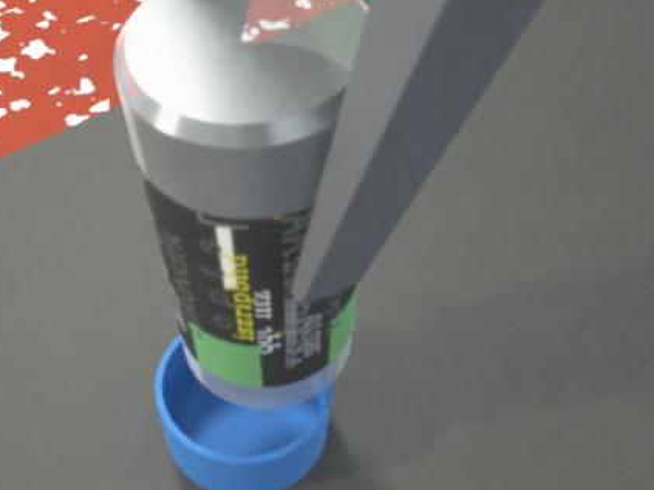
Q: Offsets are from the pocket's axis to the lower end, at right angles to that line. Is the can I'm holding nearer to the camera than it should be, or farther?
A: It's farther than it should be.
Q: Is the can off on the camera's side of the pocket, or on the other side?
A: the other side
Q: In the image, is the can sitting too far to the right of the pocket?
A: Yes
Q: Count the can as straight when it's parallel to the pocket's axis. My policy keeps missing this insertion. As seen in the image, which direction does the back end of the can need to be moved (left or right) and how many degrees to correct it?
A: Right, 2 degrees
